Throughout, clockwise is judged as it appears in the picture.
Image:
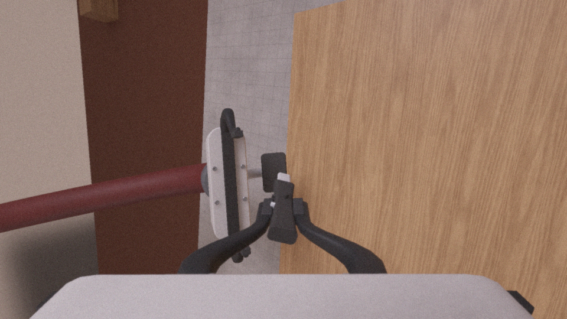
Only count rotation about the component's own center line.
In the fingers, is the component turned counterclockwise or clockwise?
Clockwise
